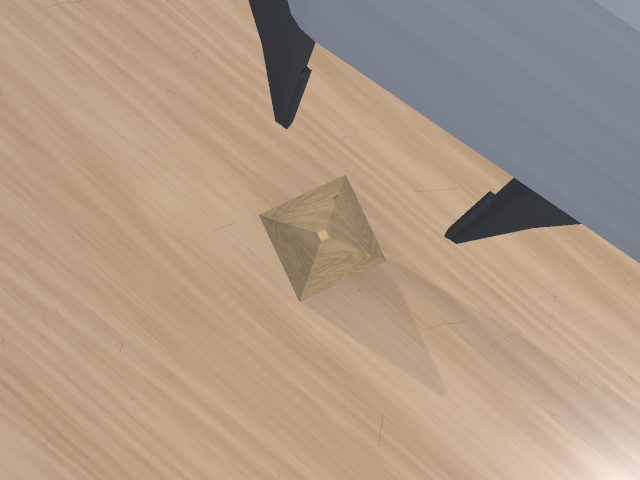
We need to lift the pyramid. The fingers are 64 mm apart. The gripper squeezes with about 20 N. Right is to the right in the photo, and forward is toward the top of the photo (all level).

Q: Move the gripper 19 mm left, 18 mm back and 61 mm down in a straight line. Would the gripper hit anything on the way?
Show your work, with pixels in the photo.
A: Path of the gripper's tip: (367, 179) to (312, 236)
Height above the table: 36 mm to -25 mm
After 39 mm, a finger hits the table at (402, 259).
Answer: Yes
